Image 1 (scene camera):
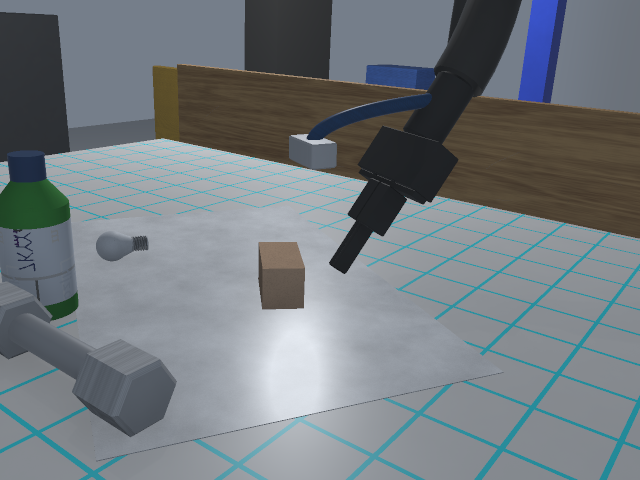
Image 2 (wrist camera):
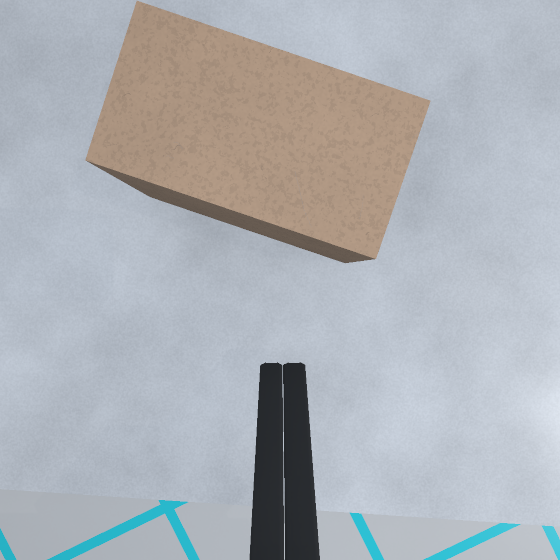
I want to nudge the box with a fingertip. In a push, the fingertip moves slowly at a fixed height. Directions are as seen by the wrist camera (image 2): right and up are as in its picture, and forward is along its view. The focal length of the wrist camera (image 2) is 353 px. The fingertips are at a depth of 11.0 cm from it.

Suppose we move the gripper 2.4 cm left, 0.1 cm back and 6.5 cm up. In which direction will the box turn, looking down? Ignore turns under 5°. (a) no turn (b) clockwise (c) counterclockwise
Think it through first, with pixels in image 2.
The push goes from [282, 377] to [205, 166].
In image 2, it goes mostly up.
The center of mass is at [262, 158]. Projected to the push's height, it's at [263, 165].
The push's line passes left of the center of mass.
Pushing up, left of the center of mass, turns it clockwise.
Answer: b

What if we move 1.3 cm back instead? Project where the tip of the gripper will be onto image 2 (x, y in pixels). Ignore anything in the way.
[283, 390]

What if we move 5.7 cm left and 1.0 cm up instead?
[99, 346]

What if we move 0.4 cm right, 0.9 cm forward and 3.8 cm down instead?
[295, 481]
